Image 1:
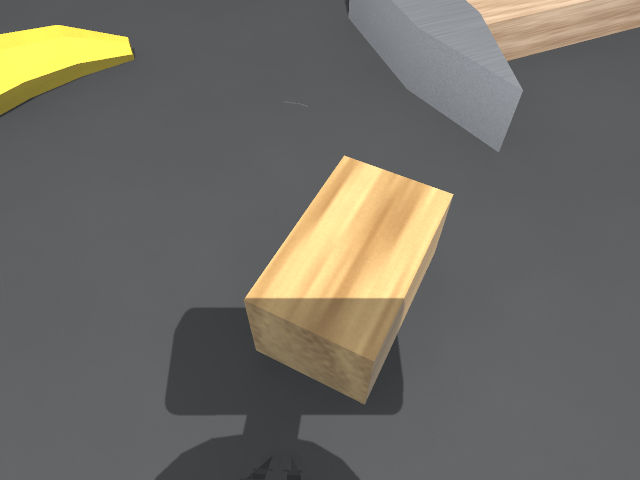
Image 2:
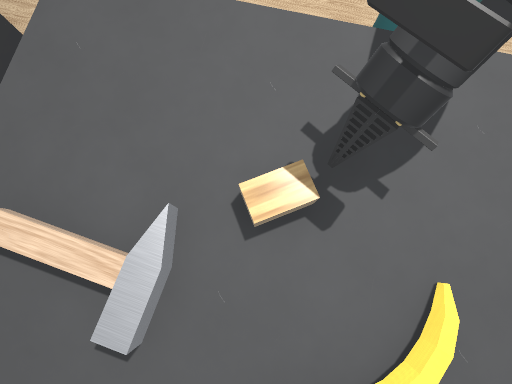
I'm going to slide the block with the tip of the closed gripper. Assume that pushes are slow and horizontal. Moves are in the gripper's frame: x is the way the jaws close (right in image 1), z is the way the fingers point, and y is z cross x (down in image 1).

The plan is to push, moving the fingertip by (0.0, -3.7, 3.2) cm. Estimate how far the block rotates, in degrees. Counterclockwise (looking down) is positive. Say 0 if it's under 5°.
-18

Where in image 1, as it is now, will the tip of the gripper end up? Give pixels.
(297, 301)

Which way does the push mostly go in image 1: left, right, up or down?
up

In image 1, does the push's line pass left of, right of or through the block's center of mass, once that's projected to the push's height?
Left of it

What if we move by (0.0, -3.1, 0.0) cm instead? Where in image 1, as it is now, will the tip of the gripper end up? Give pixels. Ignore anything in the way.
(286, 350)
